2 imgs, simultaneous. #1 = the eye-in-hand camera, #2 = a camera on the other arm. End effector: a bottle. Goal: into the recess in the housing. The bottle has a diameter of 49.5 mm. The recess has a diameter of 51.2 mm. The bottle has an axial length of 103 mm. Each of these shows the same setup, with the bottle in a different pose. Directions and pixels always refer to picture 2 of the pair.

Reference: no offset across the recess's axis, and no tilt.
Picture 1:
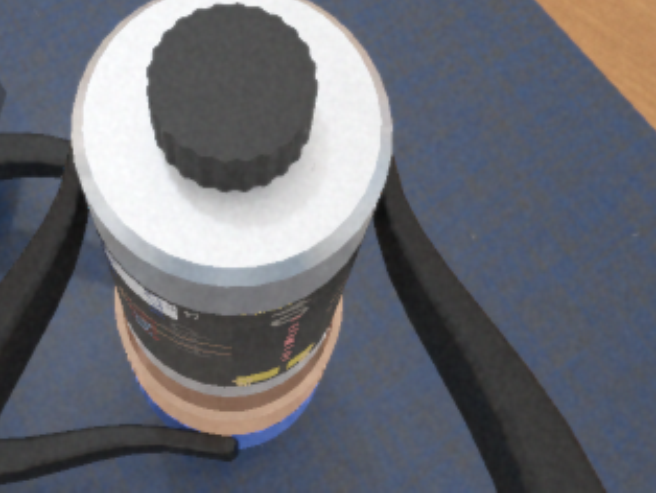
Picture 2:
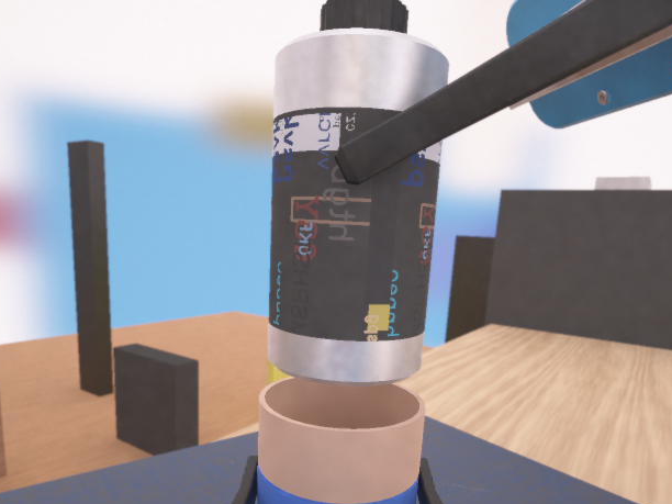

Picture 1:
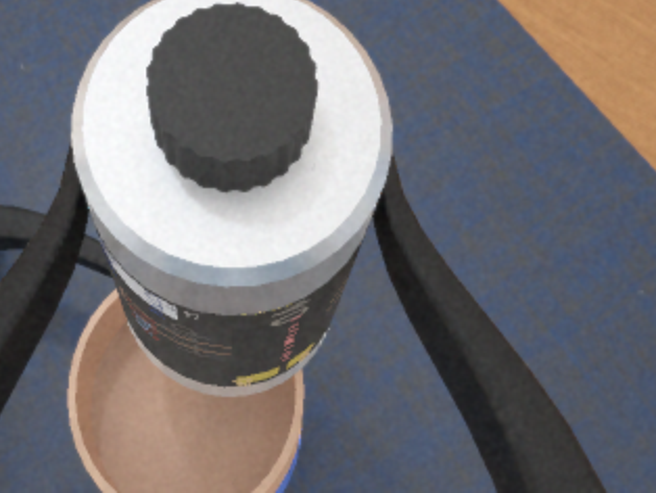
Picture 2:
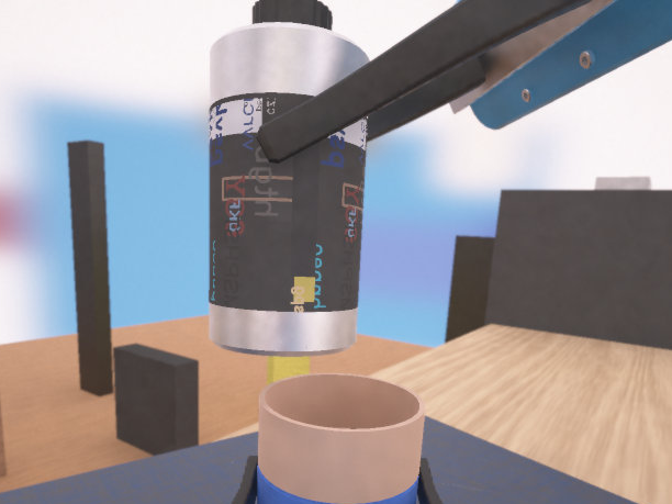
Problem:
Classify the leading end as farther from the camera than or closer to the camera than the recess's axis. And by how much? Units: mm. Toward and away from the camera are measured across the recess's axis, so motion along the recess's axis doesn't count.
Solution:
9 mm farther
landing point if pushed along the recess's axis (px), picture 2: (281, 386)
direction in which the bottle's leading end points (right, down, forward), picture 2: [-0.04, 0.99, 0.16]

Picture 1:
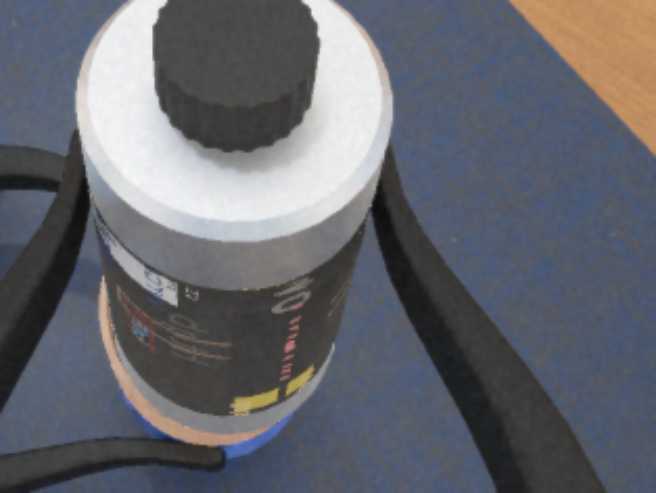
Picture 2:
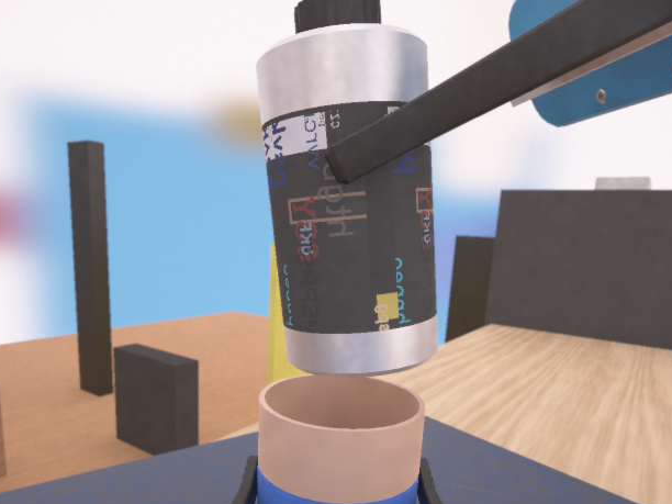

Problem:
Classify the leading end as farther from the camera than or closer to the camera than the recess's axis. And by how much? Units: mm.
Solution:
3 mm farther
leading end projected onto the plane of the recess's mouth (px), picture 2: (359, 395)
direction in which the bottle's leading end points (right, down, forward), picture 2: [0.09, 0.97, 0.23]

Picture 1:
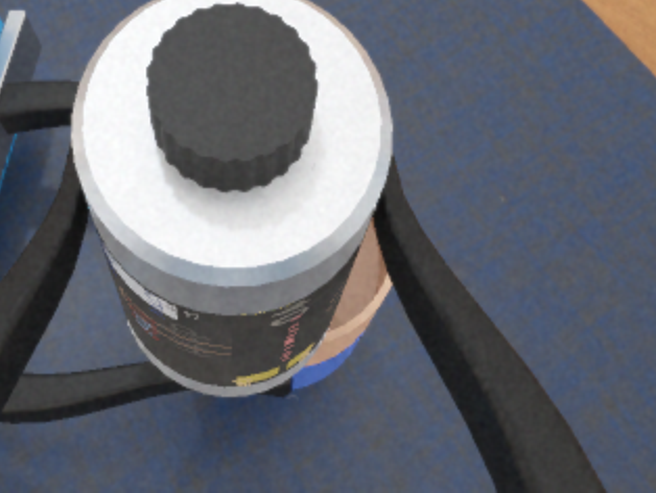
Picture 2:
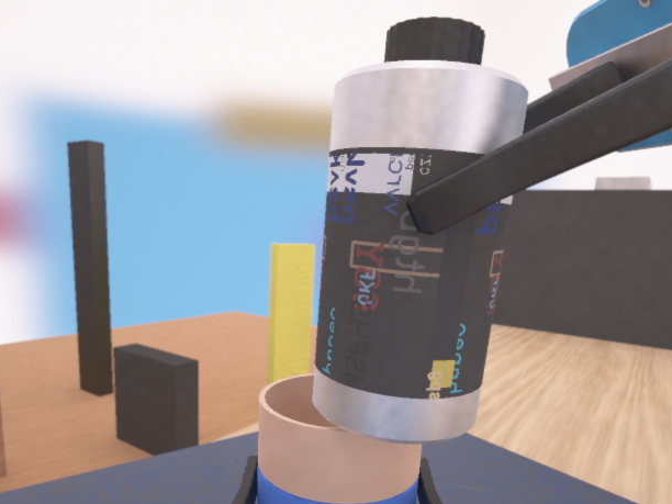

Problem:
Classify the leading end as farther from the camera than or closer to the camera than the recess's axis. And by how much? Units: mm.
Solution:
11 mm closer
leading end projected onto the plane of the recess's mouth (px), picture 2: (391, 413)
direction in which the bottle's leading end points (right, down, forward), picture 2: [-0.07, 0.97, 0.25]

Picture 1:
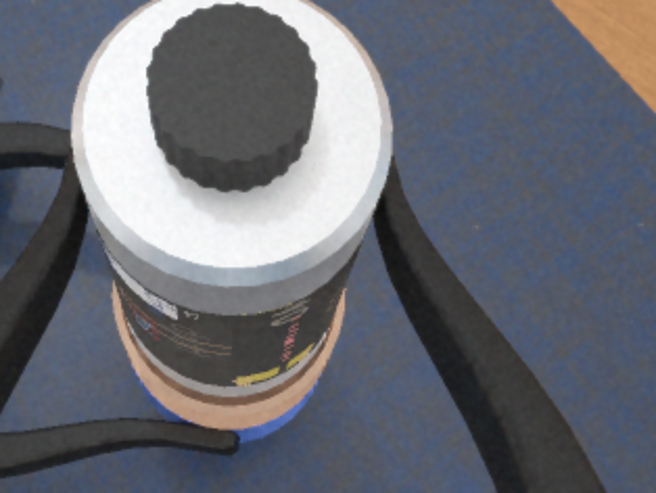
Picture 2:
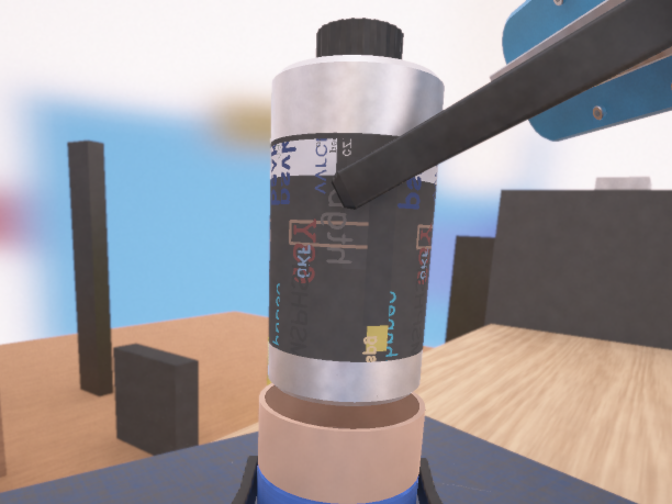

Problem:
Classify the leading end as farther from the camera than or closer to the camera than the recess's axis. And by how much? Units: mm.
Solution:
0 mm
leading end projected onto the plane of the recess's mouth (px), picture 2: (342, 397)
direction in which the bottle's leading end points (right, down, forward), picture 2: [-0.04, 0.97, 0.22]
